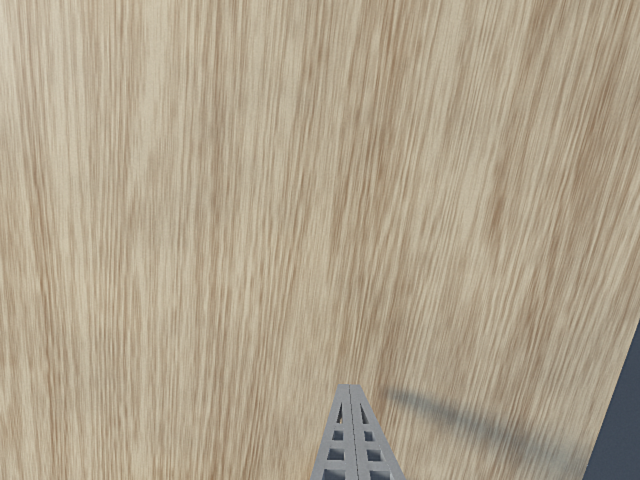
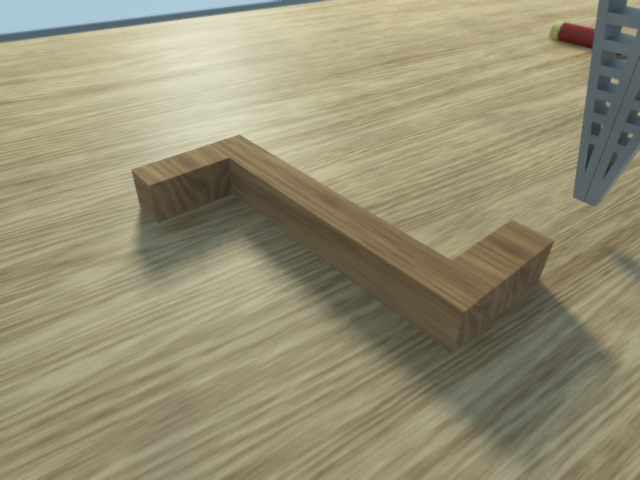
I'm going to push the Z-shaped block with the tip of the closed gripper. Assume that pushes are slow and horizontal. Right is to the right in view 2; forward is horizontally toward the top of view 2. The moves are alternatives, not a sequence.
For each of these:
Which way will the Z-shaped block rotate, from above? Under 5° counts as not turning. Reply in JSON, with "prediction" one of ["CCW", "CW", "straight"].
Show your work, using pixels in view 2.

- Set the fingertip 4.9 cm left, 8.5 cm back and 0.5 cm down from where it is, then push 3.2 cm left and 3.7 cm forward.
Center of mass: (323, 221)
Path: (538, 371) to (406, 282)
The line of the push goes through the center of mass.
That leaves almost no lever to turn it.
Answer: {"prediction": "straight"}

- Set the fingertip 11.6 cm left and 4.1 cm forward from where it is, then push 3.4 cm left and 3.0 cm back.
Center of mass: (323, 221)
Path: (310, 149) to (230, 179)
Looking along the push, its line passes 4.7 cm right of the center of mass.
Pushing on the right turns it counterclockwise.
Answer: {"prediction": "CCW"}

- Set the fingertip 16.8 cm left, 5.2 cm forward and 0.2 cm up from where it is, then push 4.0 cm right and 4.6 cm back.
Center of mass: (323, 221)
Path: (204, 133) to (280, 181)
Looking along the push, its line passes 0.1 cm left of the center of mass.
That leaves almost no lever to turn it.
Answer: {"prediction": "straight"}

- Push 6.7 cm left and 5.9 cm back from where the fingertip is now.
Center of mass: (323, 221)
Path: (586, 199) to (459, 296)
Looking along the push, its line passes 6.1 cm left of the center of mass.
Pushing on the left turns it clockwise.
Answer: {"prediction": "CW"}

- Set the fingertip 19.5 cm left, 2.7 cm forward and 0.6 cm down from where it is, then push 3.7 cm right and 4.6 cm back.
Center of mass: (323, 221)
Path: (137, 171) to (198, 232)
Looking along the push, its line passes 4.0 cm right of the center of mass.
Pushing on the right turns it counterclockwise.
Answer: {"prediction": "CCW"}
